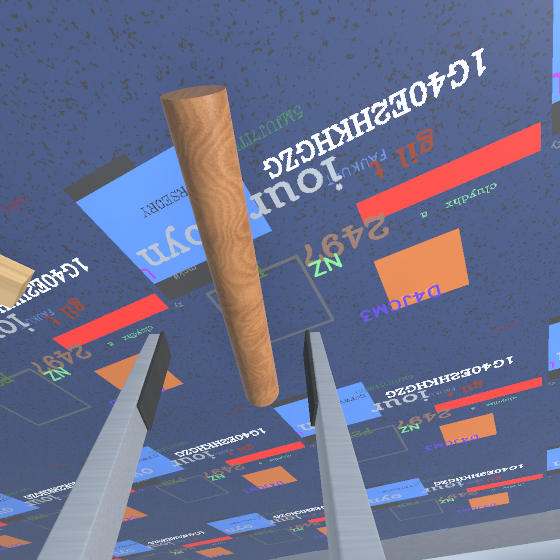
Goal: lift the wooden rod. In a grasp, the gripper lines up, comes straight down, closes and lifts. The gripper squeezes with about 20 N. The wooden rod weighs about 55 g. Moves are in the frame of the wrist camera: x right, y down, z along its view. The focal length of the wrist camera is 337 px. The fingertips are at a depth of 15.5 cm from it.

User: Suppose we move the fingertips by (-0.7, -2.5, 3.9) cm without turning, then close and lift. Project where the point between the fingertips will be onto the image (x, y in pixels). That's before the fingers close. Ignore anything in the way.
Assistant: (233, 286)

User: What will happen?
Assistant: It's held firmly, and lifts cleanly.

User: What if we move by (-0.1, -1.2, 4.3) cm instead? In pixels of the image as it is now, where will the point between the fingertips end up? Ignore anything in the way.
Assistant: (243, 308)

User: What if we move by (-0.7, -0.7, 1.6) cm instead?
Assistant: (227, 324)
